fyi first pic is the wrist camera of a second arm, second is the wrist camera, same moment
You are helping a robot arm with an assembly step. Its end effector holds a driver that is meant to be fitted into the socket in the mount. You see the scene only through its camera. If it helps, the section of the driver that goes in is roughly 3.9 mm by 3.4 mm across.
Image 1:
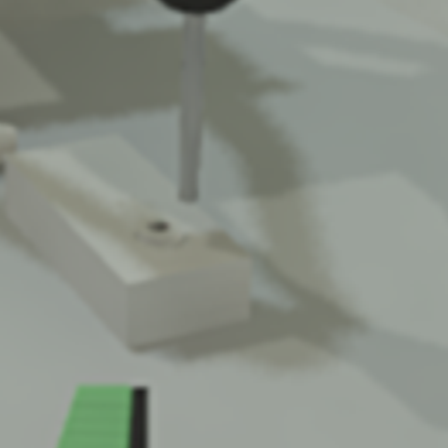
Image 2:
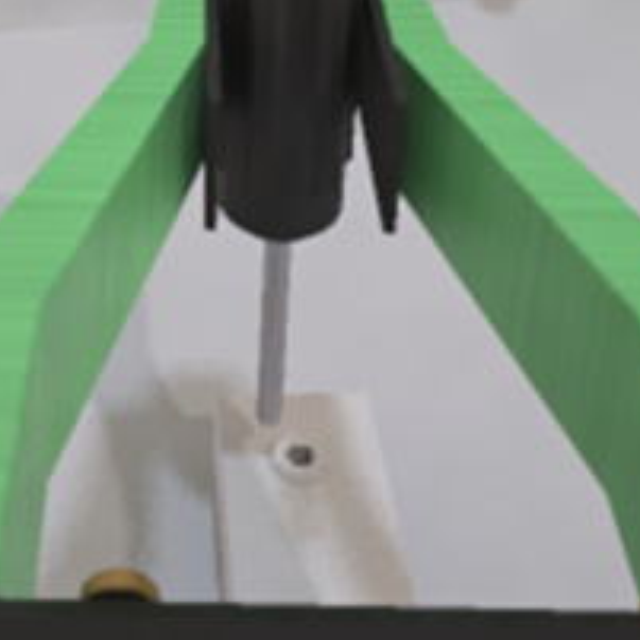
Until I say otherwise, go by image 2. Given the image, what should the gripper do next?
Roll the driver 3.4° counterclockwise, as seen from its top. Move the driver 5.0 mm right and 1.2 mm to the near side. Then guide it straight in.
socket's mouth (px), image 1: (158, 226)
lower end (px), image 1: (188, 199)
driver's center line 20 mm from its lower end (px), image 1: (191, 98)
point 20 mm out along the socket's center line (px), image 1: (161, 126)
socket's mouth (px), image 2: (300, 454)
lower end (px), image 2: (269, 418)
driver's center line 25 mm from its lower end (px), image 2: (275, 289)
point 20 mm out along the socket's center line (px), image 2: (306, 354)
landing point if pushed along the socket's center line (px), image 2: (267, 444)
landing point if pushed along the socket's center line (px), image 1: (187, 226)
